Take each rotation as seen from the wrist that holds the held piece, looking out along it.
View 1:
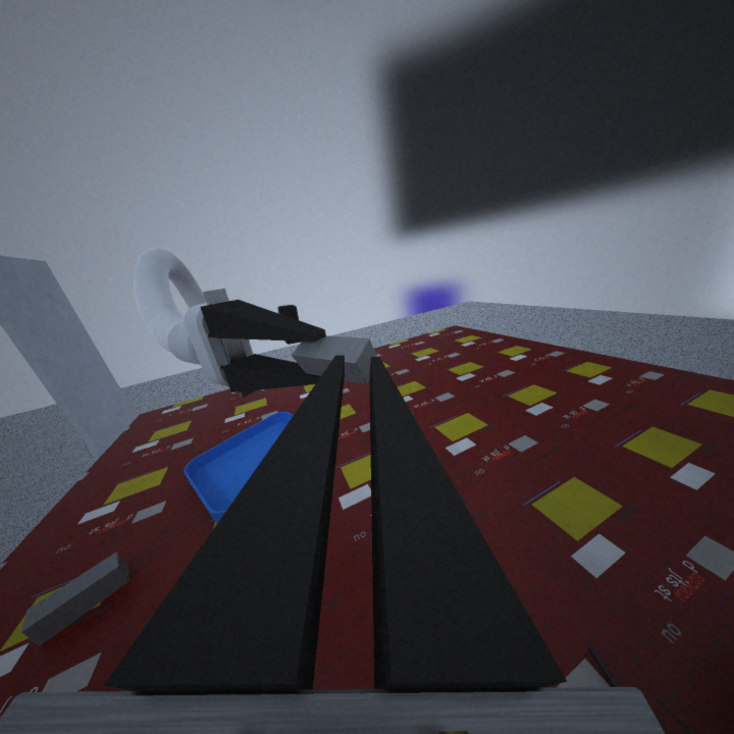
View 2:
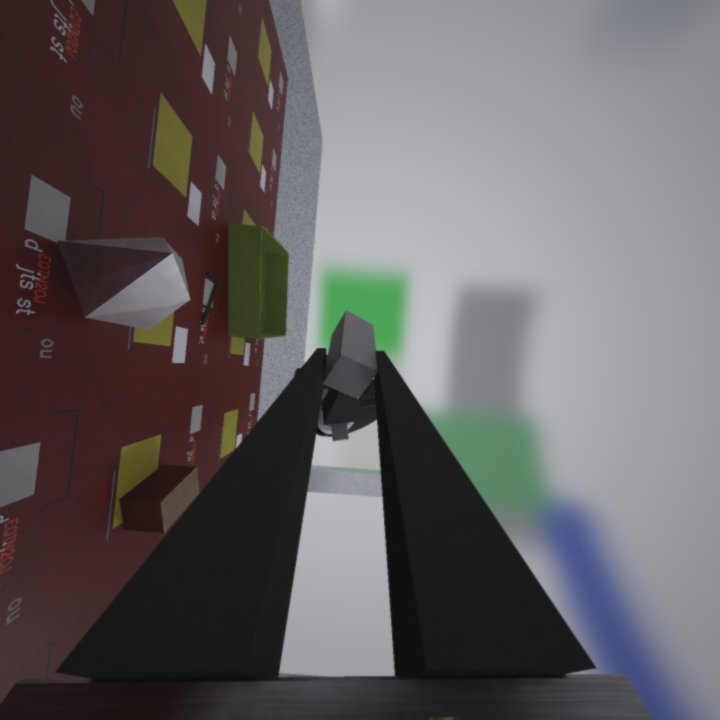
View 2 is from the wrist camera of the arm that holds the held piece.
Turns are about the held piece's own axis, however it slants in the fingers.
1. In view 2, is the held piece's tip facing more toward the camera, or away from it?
away
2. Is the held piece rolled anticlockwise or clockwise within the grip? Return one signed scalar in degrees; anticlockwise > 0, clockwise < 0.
-27
